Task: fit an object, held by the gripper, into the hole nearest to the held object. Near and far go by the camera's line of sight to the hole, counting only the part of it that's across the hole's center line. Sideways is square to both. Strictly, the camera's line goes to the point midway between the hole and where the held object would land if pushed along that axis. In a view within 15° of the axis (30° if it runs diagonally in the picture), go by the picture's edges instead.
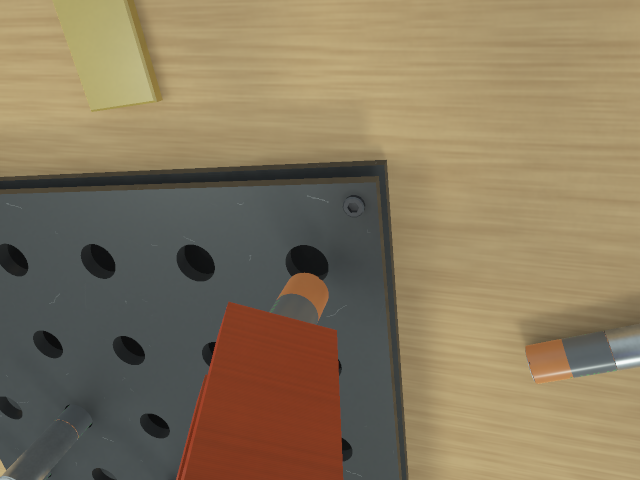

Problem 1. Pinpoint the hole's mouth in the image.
[306, 265]

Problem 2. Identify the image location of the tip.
[307, 291]

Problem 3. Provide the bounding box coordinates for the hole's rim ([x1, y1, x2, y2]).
[285, 245, 328, 284]

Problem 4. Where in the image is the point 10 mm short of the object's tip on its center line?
[295, 314]

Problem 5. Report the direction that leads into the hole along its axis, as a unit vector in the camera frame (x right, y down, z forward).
[0.26, -0.43, 0.86]

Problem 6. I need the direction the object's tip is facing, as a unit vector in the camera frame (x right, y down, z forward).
[0.26, -0.43, 0.86]

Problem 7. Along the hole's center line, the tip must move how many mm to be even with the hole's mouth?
10 mm

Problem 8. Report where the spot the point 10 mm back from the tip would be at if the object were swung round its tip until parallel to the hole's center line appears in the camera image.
[295, 314]

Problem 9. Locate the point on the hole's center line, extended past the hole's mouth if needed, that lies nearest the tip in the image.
[294, 285]

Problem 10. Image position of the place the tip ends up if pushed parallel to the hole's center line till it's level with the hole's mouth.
[319, 270]
